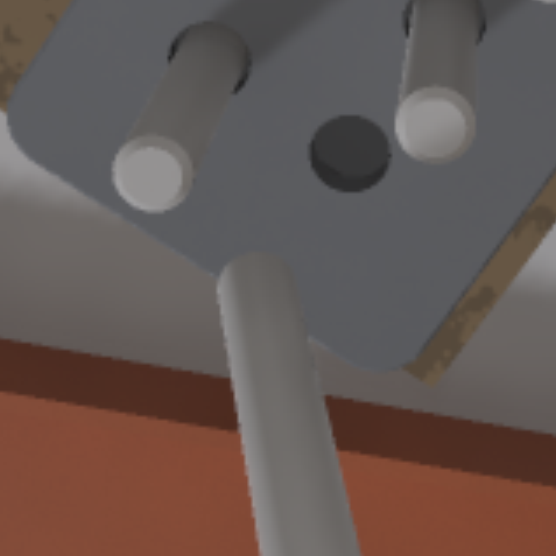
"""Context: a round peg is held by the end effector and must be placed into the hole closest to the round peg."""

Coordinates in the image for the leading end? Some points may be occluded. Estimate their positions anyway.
(255, 282)
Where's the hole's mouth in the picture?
(350, 153)
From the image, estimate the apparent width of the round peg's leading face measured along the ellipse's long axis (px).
60 px
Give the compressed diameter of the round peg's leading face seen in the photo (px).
52 px
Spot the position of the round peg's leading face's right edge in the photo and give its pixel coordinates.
(284, 286)
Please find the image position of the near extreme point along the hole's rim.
(360, 116)
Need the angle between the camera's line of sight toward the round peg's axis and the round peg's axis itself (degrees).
29 deg
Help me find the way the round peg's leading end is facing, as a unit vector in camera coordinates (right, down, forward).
[-0.21, -0.37, 0.90]
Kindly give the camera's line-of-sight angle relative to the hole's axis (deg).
18 deg
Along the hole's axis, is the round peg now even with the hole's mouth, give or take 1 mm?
No
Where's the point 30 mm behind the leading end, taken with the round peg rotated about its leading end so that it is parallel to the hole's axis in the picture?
(196, 477)
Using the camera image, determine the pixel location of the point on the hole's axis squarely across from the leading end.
(324, 272)
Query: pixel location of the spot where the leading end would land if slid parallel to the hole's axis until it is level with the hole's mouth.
(292, 162)
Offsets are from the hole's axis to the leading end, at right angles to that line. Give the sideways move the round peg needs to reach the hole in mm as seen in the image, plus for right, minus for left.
+4 mm
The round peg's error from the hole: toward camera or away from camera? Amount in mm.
Away from camera, 2 mm.
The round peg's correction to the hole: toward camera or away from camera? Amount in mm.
Toward camera, 2 mm.
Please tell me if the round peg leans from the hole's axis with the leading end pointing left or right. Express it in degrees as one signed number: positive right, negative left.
-13
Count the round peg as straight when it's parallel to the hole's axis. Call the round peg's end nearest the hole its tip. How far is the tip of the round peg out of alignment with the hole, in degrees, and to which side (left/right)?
13 degrees, left
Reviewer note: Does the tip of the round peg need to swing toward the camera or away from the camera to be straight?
The tip needs to swing 4° away from the camera.
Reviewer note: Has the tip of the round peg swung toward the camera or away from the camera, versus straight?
The tip has swung 4° toward the camera.
